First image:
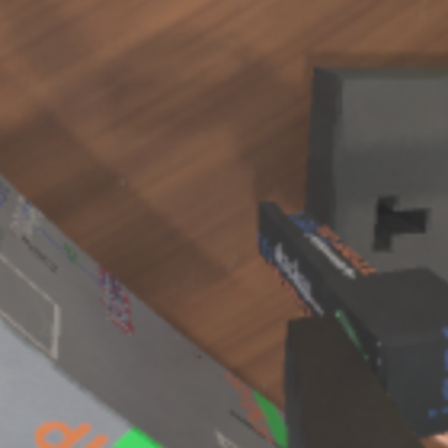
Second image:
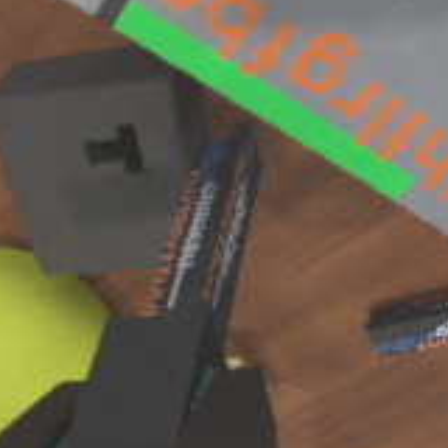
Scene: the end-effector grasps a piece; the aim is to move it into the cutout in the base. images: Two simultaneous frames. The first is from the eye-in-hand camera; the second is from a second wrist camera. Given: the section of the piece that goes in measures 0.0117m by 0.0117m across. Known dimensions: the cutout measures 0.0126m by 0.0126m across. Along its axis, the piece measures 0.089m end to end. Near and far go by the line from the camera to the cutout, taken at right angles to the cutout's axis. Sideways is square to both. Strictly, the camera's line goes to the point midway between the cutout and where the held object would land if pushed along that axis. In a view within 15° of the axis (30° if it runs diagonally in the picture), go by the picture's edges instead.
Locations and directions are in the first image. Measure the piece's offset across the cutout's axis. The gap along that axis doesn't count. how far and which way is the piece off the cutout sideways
27.9 mm left
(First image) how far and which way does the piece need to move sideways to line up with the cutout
27.9 mm right
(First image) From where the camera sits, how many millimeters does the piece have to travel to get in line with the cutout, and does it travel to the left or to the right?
27.9 mm, to the right
